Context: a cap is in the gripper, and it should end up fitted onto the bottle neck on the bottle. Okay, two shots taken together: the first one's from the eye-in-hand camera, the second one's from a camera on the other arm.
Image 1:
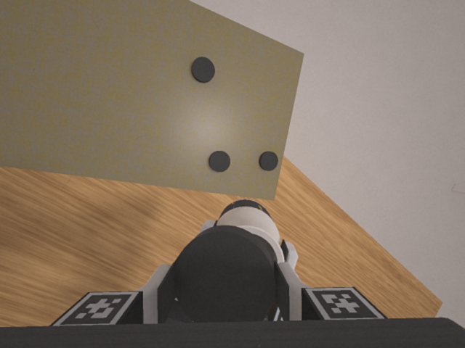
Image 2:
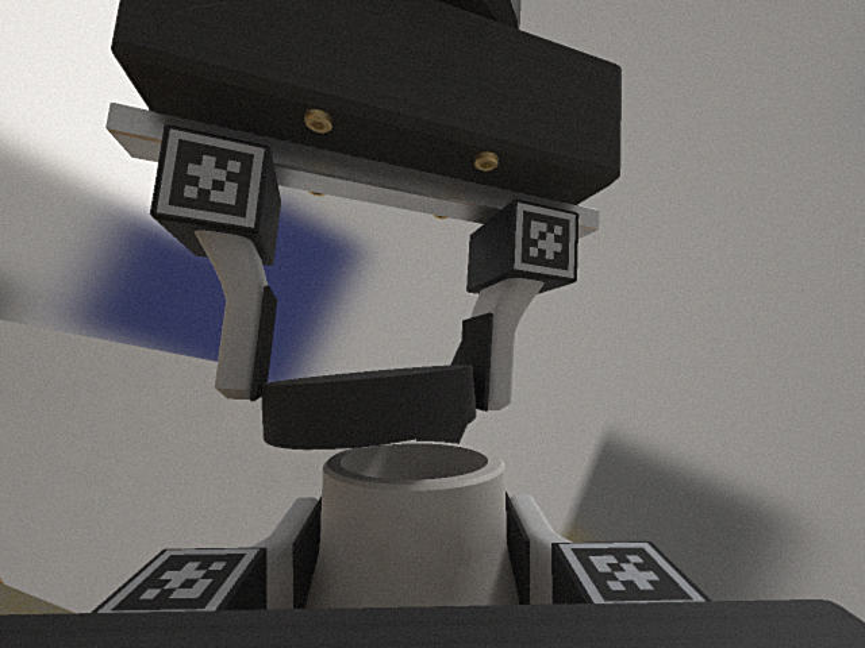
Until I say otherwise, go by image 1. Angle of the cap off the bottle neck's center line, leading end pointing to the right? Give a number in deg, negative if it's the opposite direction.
+5
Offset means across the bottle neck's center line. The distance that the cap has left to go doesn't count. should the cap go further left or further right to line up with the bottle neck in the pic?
further right
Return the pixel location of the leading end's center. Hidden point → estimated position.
(226,271)
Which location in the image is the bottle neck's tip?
(245,264)
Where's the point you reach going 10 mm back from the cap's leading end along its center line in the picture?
(223,281)
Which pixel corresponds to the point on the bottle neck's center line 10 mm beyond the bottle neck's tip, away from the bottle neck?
(246,273)
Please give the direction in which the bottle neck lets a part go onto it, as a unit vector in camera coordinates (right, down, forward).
[0.05, -0.02, 1.00]
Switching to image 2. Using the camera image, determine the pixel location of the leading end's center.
(374,423)
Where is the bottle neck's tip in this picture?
(414,458)
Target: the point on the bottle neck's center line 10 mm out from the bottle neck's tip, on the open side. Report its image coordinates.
(415,413)
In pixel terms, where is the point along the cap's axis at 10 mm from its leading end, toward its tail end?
(371,378)
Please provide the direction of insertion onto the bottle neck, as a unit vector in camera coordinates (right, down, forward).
[0.00, 0.99, -0.10]
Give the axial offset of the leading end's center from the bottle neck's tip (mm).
8 mm
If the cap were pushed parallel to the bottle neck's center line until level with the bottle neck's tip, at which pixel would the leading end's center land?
(373,461)
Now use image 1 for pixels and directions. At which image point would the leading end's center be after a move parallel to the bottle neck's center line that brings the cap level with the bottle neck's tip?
(228,263)
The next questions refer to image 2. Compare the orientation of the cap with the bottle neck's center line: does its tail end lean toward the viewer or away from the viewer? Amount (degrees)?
Toward, 1°
